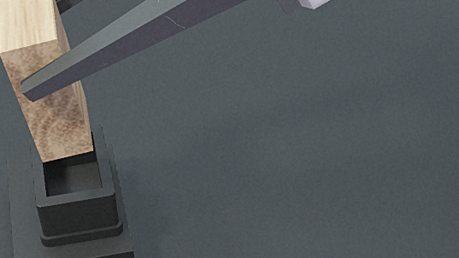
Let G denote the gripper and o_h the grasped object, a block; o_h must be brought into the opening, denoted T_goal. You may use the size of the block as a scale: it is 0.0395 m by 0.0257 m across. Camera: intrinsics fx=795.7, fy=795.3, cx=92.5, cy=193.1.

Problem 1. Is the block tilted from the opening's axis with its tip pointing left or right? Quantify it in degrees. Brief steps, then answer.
Tip at (65, 130)
50 mm back along its center line: (38, 54)
If it were straight, that would be at (50, 51)
The difference has a component of 12.5 px left
At about 2.17 px/mm, that's 12.5 / 2.17 = 5.8 mm
Its tail end leans asin(5.8 / 50) = 7° that way, so its tip points right
Answer: right, 7°
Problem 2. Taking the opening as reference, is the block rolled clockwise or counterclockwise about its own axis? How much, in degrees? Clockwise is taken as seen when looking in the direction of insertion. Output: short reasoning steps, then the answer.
Across its tip, its midline runs from (42, 135) to (88, 124)
Matched to the opening, that would run from (42, 136) to (88, 124)
So it's rolled about 1° clockwise
Answer: clockwise, 1°
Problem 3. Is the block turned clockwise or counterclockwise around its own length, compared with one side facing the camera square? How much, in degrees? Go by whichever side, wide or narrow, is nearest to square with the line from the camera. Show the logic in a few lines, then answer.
Across its tip, its midline runs from (42, 135) to (88, 124)
Square to the camera, that would run from (42, 138) to (87, 122)
So it's rolled about 9° clockwise
Answer: clockwise, 9°
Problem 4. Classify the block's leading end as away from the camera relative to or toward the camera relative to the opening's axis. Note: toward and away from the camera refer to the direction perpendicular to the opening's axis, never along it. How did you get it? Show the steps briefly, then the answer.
Tip at (65, 130), opening at (70, 163)
Gap along the axis ≈ 40.0 mm
Pushed straight in, it lands at (74, 183)
Its miss has a component of 20.4 px toward the camera
Scale that way ≈ 1.3 px/mm
Offset = 20.4 / 1.3 = 15.7 mm
Answer: toward
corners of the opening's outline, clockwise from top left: (39, 140), (92, 131), (102, 187), (46, 197)
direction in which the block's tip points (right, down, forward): [0.22, 0.64, 0.74]
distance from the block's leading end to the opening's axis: 15.7 mm
